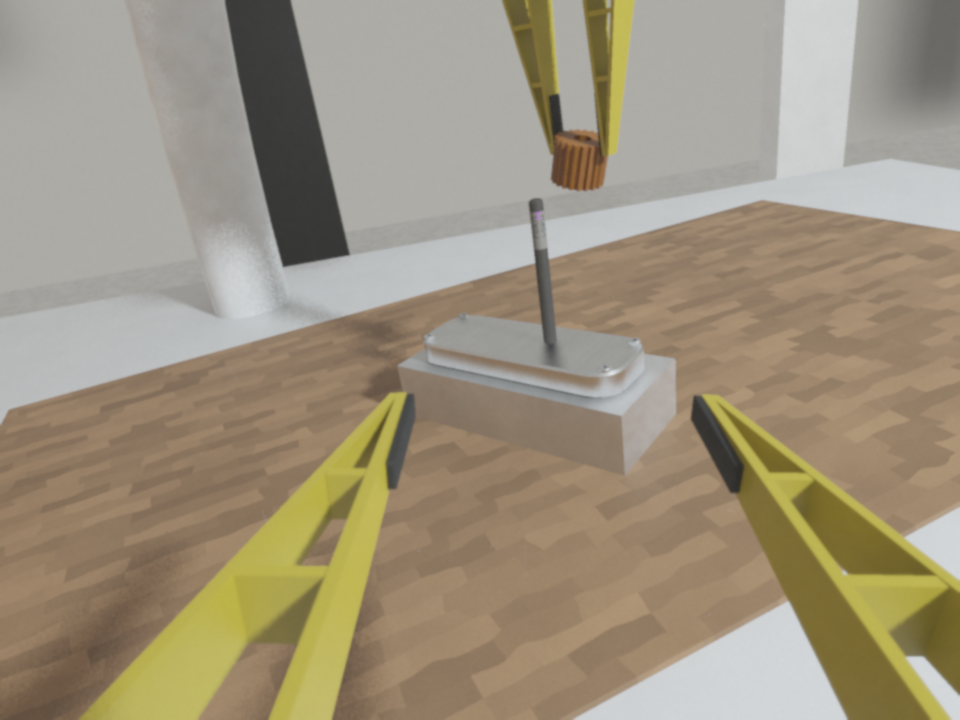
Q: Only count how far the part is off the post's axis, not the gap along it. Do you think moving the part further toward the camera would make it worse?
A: No
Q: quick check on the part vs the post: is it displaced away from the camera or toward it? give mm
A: away from the camera, 10 mm
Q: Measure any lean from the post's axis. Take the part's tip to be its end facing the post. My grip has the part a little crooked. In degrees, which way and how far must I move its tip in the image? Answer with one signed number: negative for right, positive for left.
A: -11.1°
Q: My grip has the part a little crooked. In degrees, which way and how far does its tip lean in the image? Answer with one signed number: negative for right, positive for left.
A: 11.1°
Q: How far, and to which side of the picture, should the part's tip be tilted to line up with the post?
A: 11.1° to the right
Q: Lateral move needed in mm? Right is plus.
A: -17 mm
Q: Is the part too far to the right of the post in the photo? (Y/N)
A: Y
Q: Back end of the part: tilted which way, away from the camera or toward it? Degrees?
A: Toward the camera, 11.6°
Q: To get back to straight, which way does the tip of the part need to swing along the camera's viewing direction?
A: Toward the camera
